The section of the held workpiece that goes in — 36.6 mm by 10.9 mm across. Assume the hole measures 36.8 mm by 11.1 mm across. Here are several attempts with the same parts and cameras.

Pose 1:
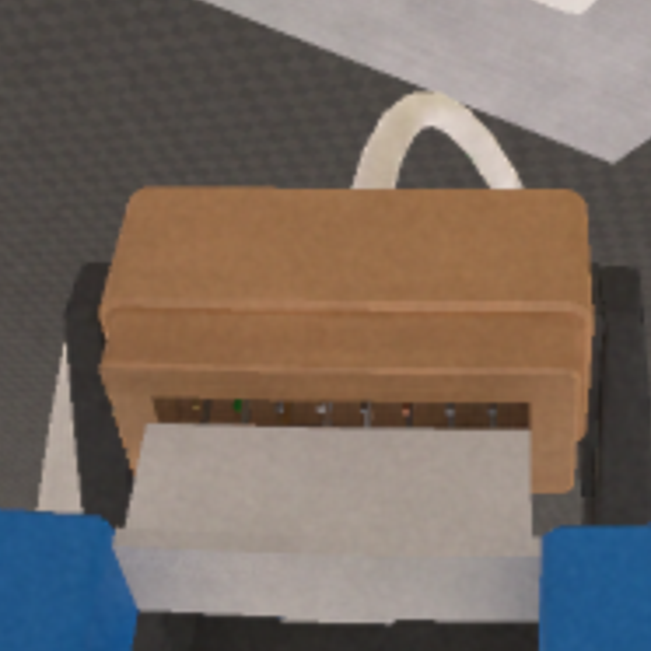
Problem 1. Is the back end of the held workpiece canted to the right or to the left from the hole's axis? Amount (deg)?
0 deg

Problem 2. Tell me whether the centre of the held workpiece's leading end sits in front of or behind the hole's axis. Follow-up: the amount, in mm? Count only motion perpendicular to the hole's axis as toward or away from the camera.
0 mm

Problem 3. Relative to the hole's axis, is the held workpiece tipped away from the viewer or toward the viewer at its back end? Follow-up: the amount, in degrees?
0 deg

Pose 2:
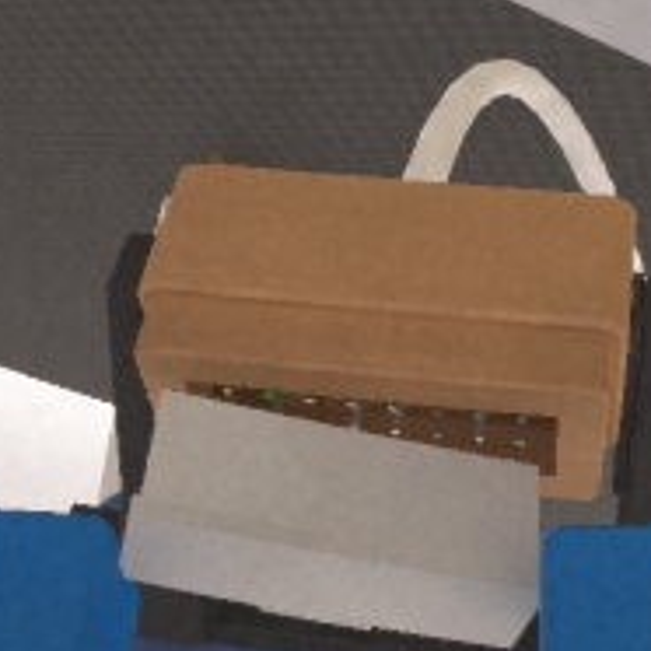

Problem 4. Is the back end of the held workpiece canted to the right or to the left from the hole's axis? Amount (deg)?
5 deg right

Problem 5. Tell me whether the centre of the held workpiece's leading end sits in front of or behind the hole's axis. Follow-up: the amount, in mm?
0 mm

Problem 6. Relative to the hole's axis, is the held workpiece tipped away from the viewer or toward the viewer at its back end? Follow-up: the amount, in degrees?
6 deg toward

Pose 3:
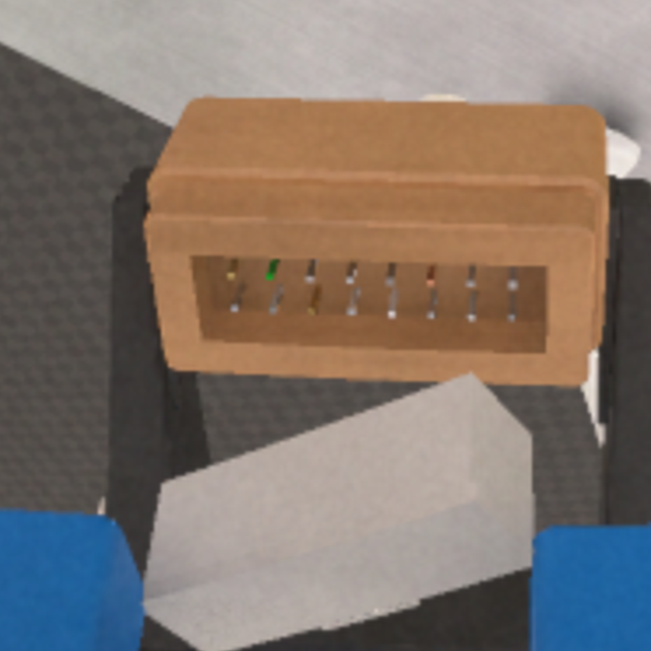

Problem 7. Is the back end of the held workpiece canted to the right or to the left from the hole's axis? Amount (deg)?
5 deg right

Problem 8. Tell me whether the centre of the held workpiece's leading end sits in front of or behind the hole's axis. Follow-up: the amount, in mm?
7 mm behind

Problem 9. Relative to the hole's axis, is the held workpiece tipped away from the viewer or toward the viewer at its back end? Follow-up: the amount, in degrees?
11 deg away

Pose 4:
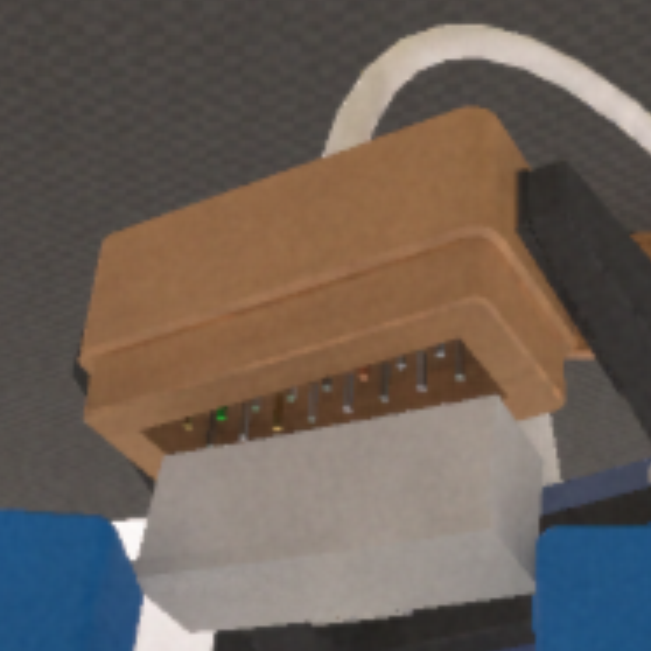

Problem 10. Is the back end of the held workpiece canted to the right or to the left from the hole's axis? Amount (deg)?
6 deg left

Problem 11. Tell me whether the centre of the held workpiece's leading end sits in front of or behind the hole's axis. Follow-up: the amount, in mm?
1 mm in front

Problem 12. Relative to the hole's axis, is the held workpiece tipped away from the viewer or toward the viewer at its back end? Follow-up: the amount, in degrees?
1 deg toward

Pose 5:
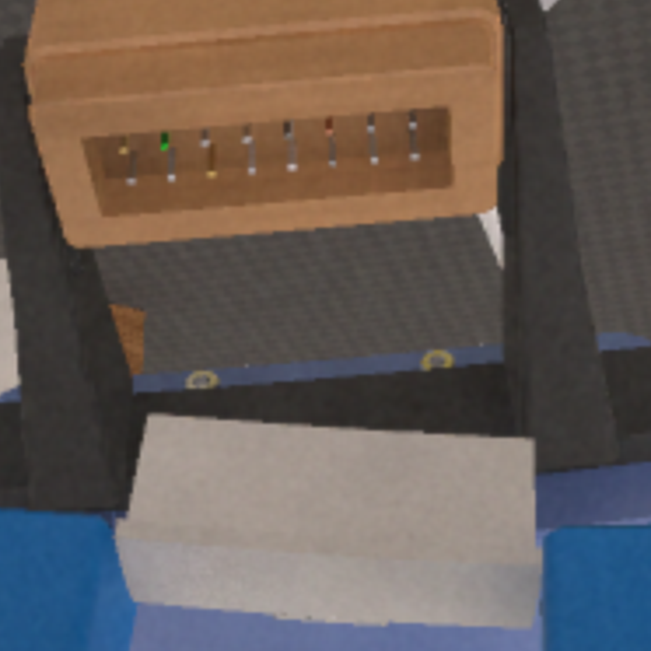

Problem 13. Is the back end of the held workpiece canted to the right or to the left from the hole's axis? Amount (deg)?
8 deg left

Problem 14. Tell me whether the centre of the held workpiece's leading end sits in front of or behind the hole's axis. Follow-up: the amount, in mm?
17 mm behind

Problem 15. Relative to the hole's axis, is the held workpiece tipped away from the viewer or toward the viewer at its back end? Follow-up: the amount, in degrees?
1 deg toward

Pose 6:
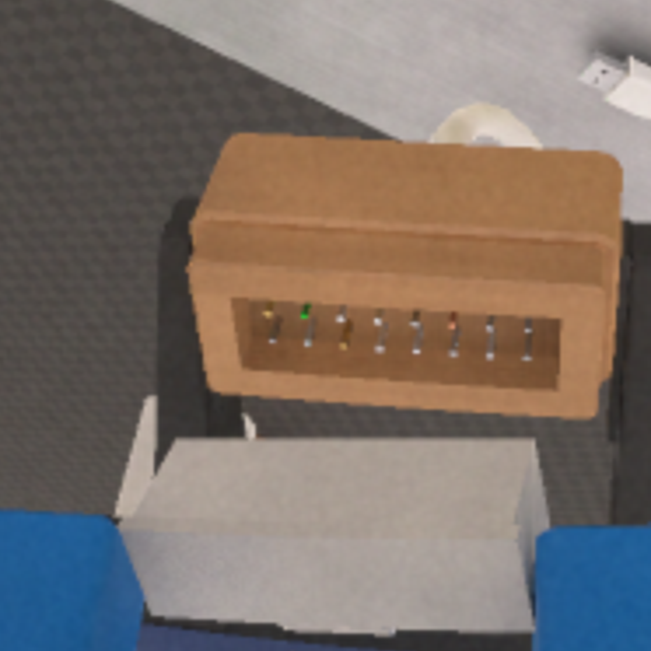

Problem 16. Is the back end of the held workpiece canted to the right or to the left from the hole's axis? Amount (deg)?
6 deg left

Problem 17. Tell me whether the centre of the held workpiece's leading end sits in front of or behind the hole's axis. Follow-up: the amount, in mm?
3 mm in front

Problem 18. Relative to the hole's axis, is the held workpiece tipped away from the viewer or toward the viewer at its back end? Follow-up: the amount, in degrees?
6 deg toward

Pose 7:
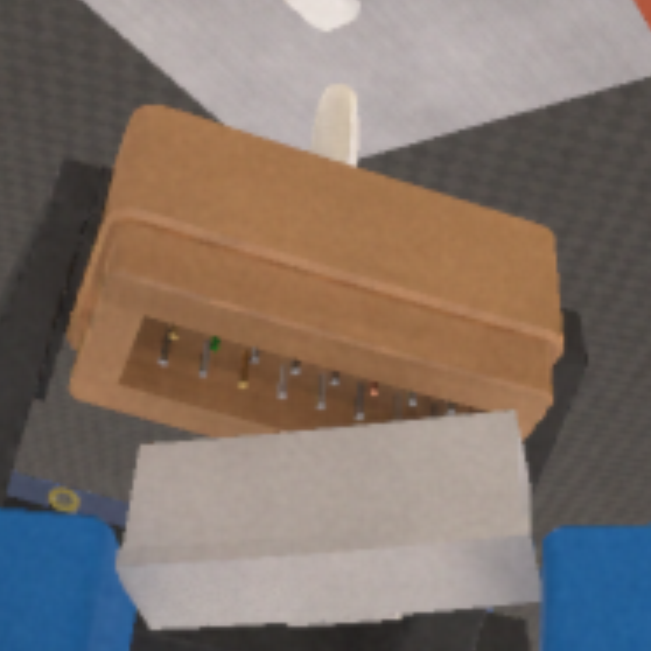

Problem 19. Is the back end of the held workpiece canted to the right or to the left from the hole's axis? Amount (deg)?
0 deg

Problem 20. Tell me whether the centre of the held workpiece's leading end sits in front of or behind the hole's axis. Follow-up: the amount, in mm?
1 mm behind

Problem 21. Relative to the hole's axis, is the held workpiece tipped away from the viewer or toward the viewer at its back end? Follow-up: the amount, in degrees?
0 deg

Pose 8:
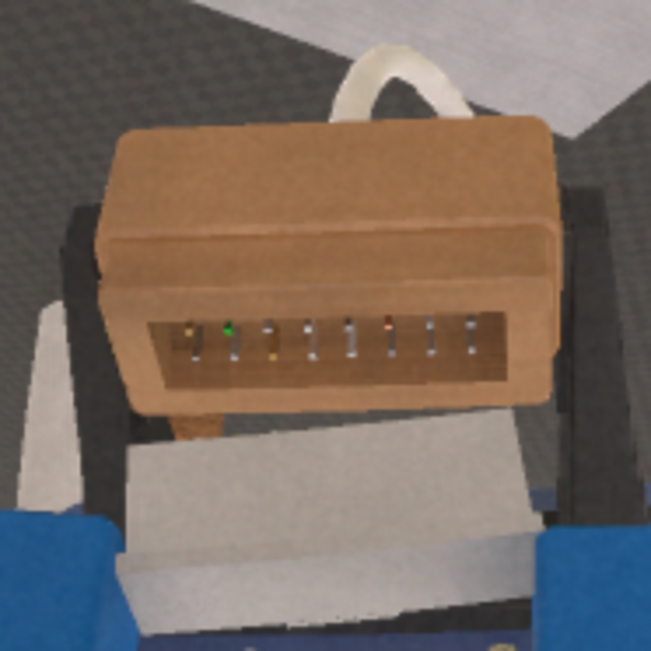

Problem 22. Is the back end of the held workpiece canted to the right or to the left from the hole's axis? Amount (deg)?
6 deg right

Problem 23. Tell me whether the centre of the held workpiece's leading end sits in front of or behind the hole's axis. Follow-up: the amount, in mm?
0 mm
